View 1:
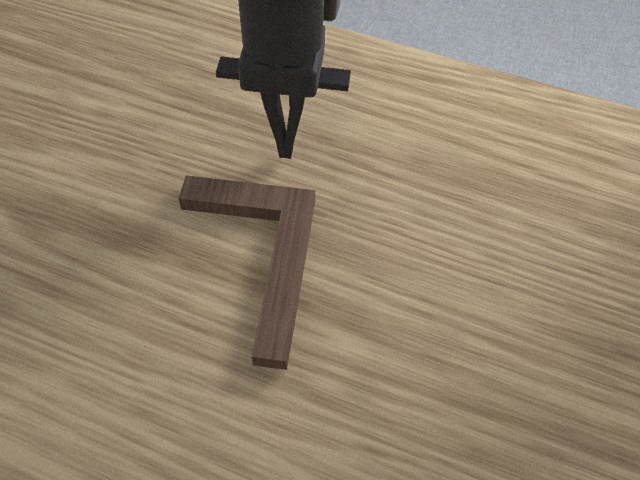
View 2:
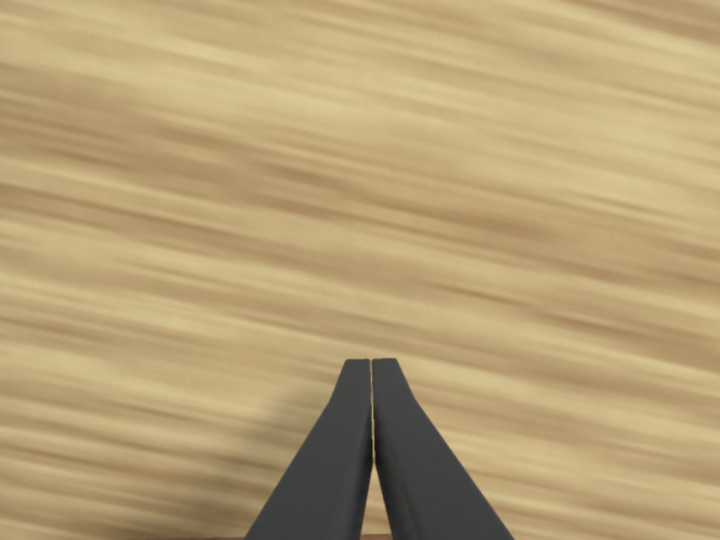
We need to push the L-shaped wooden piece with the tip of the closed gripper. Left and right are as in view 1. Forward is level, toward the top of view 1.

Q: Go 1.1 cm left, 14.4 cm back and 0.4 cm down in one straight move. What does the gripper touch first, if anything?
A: The L-shaped wooden piece
